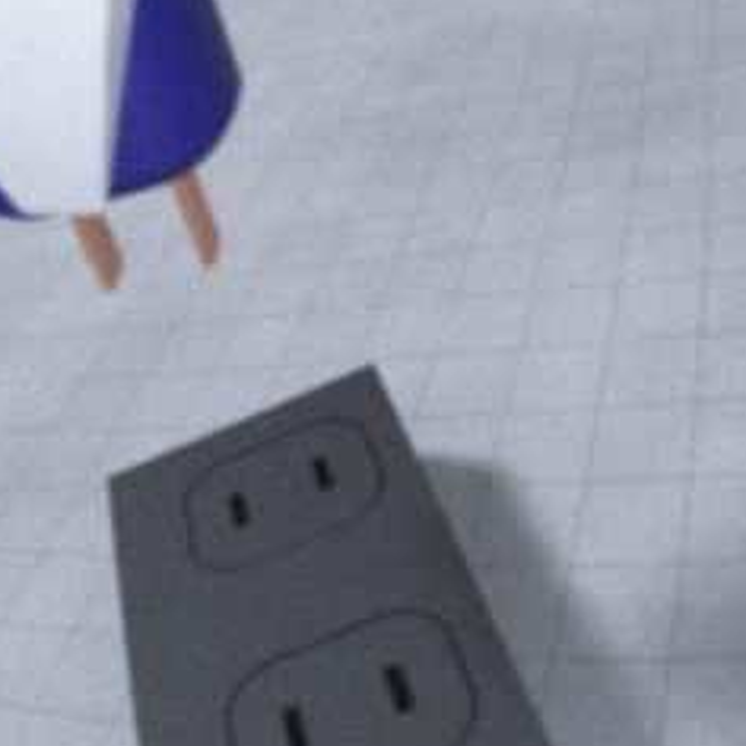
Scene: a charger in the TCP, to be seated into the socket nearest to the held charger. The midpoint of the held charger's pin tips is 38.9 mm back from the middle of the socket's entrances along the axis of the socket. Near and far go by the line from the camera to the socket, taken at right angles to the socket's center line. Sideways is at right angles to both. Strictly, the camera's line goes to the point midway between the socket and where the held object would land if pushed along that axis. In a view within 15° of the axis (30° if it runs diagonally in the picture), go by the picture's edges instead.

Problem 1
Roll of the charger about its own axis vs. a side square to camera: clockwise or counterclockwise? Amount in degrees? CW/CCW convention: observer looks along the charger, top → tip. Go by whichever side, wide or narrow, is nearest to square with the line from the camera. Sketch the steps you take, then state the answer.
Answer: Across its tip, its midline runs from (110, 280) to (219, 252)
Square to the camera, that would run from (109, 290) to (218, 242)
So it's rolled about 20° clockwise
Answer: Clockwise, 20°

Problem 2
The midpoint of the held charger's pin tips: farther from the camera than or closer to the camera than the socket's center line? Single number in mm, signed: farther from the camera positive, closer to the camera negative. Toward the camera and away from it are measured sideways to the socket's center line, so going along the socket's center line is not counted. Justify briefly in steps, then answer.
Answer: Tip at (164, 266), socket at (280, 491)
Gap along the axis ≈ 38.9 mm
Pushed straight in, it lands at (281, 487)
Its miss has a component of 2.9 px farther from the camera
Scale that way ≈ 4.69 px/mm
Offset = 2.9 / 4.69 = 0.6 mm
Answer: 0.6

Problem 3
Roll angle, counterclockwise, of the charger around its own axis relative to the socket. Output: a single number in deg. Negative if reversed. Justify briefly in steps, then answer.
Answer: Across its tip, its midline runs from (110, 280) to (219, 252)
Matched to the socket, that would run from (109, 287) to (219, 245)
So it's rolled about 14° clockwise
Answer: -14

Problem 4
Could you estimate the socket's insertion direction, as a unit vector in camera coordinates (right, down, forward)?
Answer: [0.33, 0.77, 0.54]

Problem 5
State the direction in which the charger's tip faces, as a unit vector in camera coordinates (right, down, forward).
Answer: [0.28, 0.79, 0.54]

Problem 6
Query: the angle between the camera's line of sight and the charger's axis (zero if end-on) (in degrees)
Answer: 62°

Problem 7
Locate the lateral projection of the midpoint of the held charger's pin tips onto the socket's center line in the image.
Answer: (162, 270)

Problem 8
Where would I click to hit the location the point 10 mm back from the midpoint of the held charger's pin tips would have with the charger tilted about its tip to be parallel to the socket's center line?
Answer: (128, 198)
